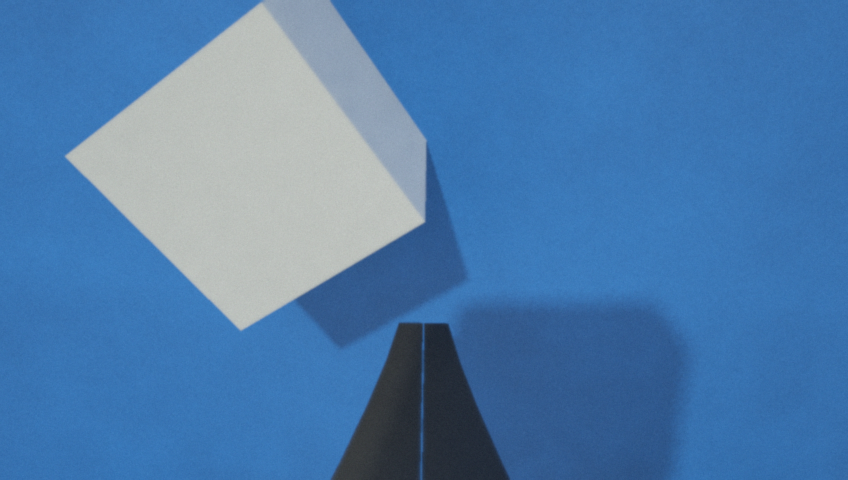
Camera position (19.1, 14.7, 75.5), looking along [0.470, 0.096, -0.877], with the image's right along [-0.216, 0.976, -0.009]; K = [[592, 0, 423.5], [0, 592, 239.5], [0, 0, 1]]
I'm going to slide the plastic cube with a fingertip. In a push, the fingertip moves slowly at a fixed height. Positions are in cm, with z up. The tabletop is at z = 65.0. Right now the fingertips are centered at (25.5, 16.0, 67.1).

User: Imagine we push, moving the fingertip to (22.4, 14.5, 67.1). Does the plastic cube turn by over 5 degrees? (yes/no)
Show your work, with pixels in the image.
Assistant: The push goes from (423, 337) to (370, 158).
In the image, it goes mostly up.
The center of mass is at (278, 146). Projected to the push's height, it's at (271, 157).
The push's line passes right of the center of mass.
Pushing up, right of the center of mass, turns it counterclockwise.
Answer: yes

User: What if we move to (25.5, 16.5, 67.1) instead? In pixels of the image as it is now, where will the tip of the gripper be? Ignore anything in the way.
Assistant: (449, 342)

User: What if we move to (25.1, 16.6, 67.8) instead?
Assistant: (462, 351)

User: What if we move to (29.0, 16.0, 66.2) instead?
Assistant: (389, 435)
